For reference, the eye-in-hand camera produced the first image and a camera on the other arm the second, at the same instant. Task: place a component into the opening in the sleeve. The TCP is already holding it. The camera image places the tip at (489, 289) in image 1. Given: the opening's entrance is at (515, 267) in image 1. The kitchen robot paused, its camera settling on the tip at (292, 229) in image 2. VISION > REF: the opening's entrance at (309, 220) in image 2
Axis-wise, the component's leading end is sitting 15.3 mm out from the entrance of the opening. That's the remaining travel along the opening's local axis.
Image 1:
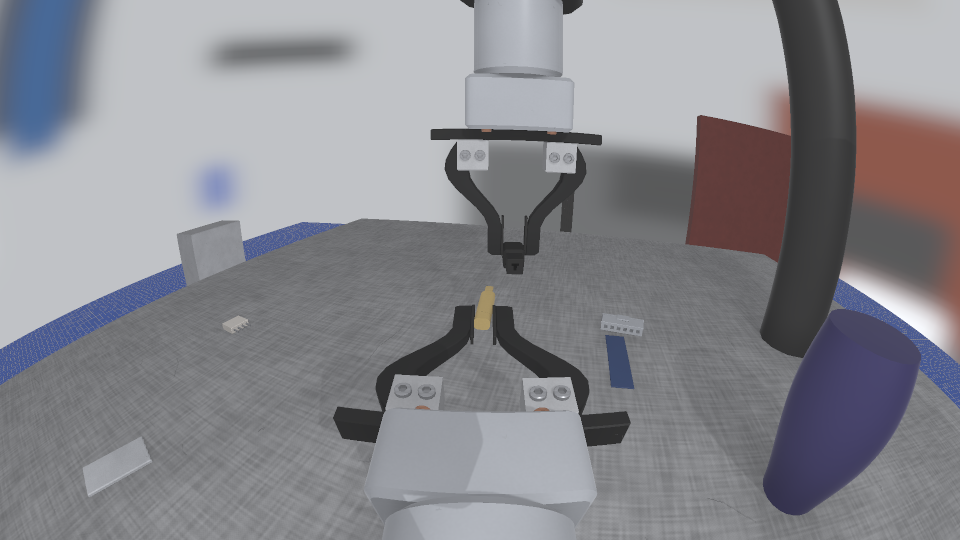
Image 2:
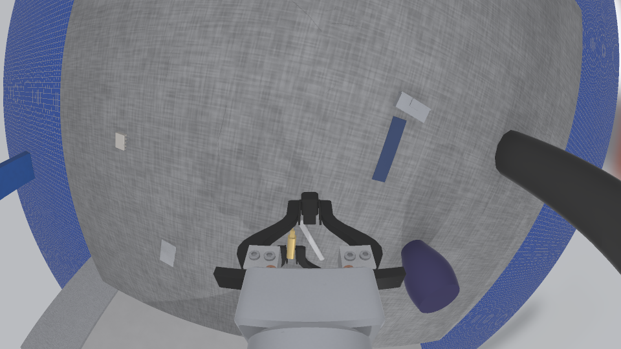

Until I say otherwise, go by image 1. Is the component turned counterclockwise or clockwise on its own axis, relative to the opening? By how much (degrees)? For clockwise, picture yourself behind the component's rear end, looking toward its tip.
Hard to tell from this view: probably between 19° clockwise and 18° counterclockwise. I'd look again from closer, or from another side.
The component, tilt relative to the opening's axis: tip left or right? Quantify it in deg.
6° right
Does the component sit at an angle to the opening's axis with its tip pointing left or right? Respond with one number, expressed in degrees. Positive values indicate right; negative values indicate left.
6
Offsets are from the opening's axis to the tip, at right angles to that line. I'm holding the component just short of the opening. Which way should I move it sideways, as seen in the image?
Right.
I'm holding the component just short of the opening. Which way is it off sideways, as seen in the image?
Left.
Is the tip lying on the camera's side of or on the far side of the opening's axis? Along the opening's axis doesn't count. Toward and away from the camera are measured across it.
far side
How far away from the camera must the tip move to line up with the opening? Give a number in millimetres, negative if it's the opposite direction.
-4.3
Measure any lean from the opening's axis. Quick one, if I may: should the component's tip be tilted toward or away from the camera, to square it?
Toward
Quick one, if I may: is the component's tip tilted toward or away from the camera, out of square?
Away
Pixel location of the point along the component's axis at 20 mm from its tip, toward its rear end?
(485, 308)
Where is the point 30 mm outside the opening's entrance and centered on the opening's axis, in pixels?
(519, 293)
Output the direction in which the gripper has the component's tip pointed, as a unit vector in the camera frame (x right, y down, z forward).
[0.13, -0.39, 0.91]
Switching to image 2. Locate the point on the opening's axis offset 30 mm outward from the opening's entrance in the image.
(309, 246)
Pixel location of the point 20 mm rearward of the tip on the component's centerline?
(291, 246)
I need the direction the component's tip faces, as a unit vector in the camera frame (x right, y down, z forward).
[0.11, -0.89, -0.44]
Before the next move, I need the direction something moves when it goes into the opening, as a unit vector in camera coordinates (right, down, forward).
[0.00, -0.88, -0.48]
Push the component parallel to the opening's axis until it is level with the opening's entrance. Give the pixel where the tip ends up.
(291, 215)
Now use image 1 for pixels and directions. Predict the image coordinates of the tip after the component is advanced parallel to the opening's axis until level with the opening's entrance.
(489, 276)
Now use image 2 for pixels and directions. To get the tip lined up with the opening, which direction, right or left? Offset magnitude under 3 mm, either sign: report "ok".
right
